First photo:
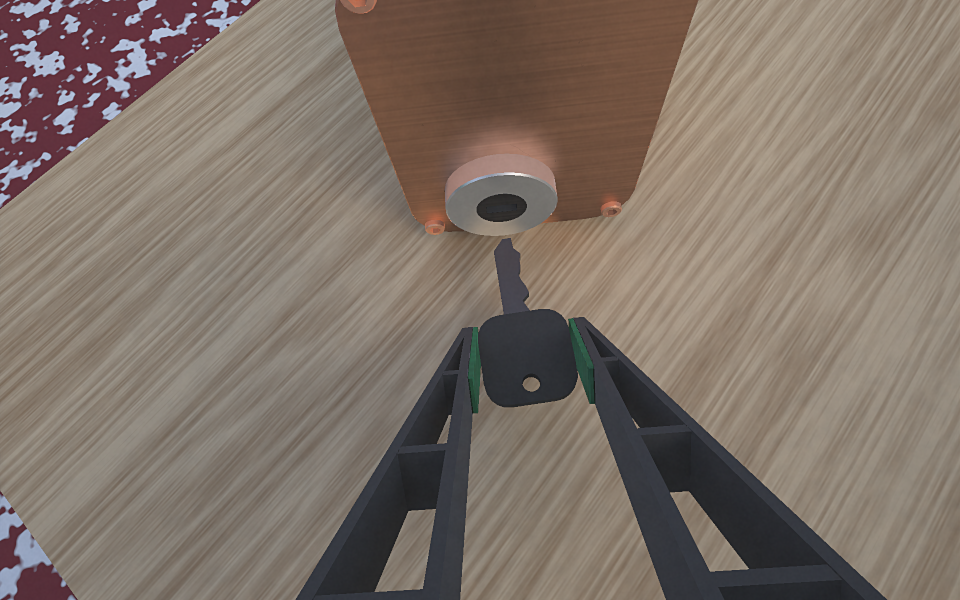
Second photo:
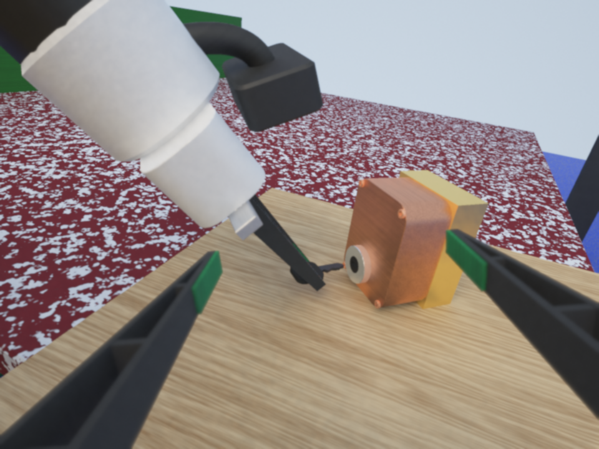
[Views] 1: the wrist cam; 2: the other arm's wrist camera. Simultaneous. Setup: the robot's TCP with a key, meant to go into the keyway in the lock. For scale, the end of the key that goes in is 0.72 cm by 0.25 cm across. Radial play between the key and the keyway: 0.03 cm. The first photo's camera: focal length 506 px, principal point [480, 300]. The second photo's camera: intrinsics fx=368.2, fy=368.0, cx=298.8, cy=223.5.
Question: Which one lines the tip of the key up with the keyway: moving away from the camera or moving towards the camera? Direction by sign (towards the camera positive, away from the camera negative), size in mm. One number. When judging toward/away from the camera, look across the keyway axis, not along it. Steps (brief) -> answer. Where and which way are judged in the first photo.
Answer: The first photo: tip at [506, 240], keyway at [501, 208]
The second photo: tip at [343, 266], keyway at [354, 264]
Let g be the gap along the axis, d the offset away from the first photo's camera, and s the offset to the right in the first photo
s ≈ 0.5 mm
In the first photo it looks 8.1 mm out along the axis: 0.84 g + 0.54 d = 8.1
In the second photo it looks 0.0 mm across the axis (down is positive): 0.8 d + 0.6 s = 0.0
Solving: g = 9.9 mm, d = -0.4 mm
Answer: -0.4
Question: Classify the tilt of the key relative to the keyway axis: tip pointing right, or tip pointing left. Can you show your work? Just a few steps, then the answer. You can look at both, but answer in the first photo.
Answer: Tip at [506, 240]
30 mm back along its center line: [526, 354]
If it were straight, that would be at [517, 355]
The difference has a component of 8.7 px right
At about 4.38 px/mm, that's 8.7 / 4.38 = 2.0 mm
Its back end leans asin(2.0 / 30) = 4° that way, so its tip points left
Answer: left
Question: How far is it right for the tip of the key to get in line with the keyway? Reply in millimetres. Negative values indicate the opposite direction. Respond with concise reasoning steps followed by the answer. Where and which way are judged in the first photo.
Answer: Tip at [506, 240], keyway at [501, 208]
Gap along the axis ≈ 9.9 mm
Pushed straight in, it lands at [503, 207]
Its miss has a component of 1.9 px right
Scale that way ≈ 3.86 px/mm
Offset = 1.9 / 3.86 = 0.5 mm
Answer: -0.5
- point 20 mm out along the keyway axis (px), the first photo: [508, 277]
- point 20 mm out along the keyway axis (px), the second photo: [330, 267]
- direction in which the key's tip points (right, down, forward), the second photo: [0.90, -0.10, 0.42]
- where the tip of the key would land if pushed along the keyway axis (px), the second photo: [354, 264]
